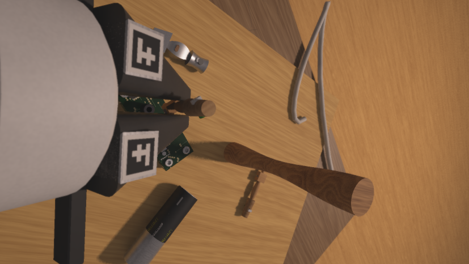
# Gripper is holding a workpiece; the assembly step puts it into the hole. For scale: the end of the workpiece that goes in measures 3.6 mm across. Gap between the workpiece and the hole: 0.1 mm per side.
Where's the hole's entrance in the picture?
(149, 109)

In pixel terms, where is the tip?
(165, 105)

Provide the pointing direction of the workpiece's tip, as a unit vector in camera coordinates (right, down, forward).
[-0.50, -0.10, 0.86]

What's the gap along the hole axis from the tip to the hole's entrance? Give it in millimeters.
Unclear when looking along the axis: roughly 17 to 37 mm. A side view would settle it.

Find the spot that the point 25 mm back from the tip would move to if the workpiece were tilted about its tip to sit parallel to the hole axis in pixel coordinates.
(178, 106)

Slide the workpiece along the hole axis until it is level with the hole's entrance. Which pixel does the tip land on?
(153, 104)

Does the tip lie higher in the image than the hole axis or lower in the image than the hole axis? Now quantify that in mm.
3 mm higher

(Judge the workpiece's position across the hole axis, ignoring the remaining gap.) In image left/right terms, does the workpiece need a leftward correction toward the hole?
Yes

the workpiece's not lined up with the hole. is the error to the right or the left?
to the right

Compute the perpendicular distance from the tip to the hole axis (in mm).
5

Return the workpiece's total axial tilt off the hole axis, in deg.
0
